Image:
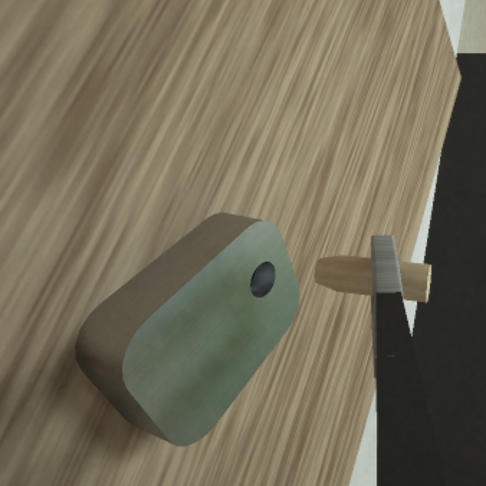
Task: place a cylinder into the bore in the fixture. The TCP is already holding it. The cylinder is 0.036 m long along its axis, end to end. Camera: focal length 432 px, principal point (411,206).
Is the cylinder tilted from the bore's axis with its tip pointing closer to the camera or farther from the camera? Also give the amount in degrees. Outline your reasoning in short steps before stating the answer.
If it were straight, the cylinder would be seen about 59° from end-on
It's seen about 71° from end-on
Its tail end leans 71 - 59 = 12° farther from the camera, so its tip points closer to the camera
So: closer, 12°
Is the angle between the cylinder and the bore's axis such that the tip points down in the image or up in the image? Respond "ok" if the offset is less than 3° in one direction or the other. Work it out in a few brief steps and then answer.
Tip at (319,270)
30 mm back along its center line: (409,281)
If it were straight, that would be at (402,290)
The difference has a component of 11.1 px up in the image
At about 3.26 px/mm, that's 11.1 / 3.26 = 3.4 mm
Its tail end leans asin(3.4 / 30) = 7° that way, so its tip points down in the image
So: down
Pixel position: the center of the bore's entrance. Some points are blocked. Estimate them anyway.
(263,279)
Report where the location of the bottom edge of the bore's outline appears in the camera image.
(257,297)
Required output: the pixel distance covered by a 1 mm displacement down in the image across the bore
3.0
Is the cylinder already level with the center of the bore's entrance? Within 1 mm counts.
no
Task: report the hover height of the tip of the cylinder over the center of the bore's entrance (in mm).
21.1 mm
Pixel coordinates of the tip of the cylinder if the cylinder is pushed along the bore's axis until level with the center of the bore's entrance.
(267,258)
